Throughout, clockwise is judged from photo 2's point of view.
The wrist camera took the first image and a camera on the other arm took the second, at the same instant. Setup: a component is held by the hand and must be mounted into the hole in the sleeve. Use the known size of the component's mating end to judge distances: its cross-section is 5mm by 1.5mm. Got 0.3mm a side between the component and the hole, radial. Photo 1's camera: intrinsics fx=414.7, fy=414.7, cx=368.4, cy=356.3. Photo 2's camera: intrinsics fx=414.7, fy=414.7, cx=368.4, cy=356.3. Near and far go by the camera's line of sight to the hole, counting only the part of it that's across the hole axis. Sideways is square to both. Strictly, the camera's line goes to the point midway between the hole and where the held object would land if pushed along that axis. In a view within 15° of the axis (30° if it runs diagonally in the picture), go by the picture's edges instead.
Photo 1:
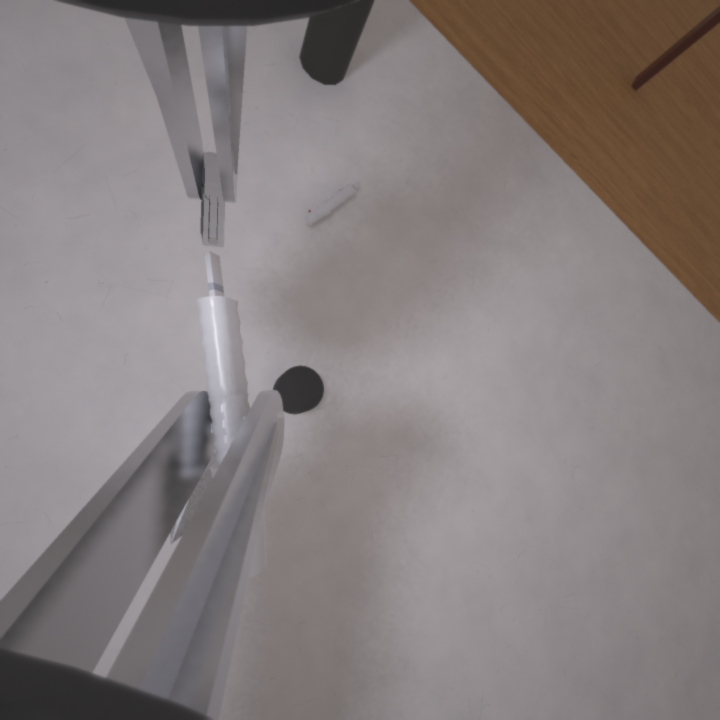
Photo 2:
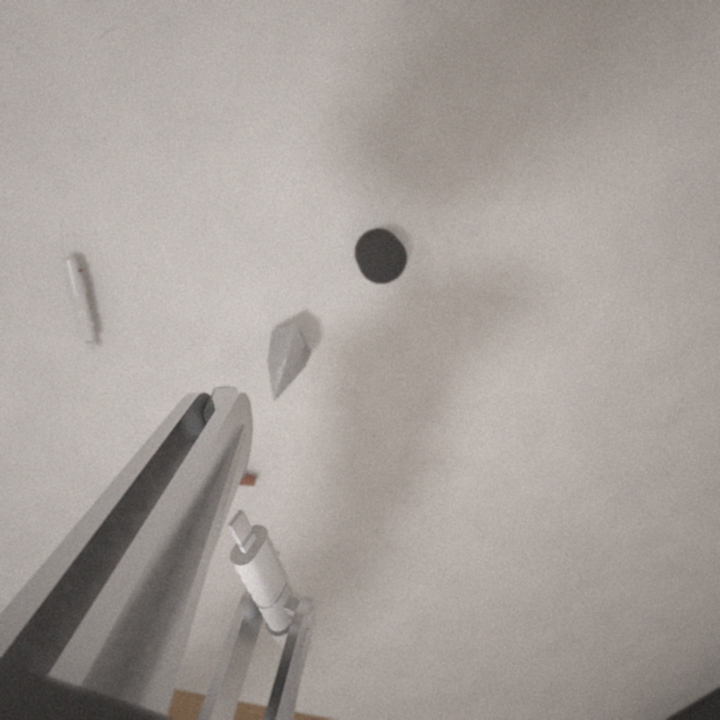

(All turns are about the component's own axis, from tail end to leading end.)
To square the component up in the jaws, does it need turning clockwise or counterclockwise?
Counterclockwise
